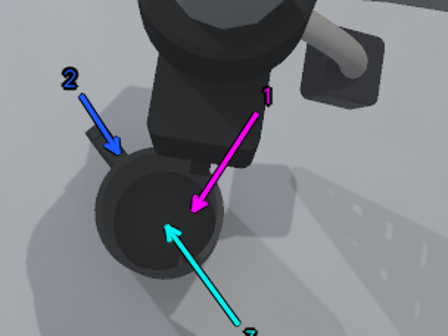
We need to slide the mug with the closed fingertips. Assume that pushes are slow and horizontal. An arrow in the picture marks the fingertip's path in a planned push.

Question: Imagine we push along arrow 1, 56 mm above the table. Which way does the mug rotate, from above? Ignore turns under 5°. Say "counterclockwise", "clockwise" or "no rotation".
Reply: clockwise
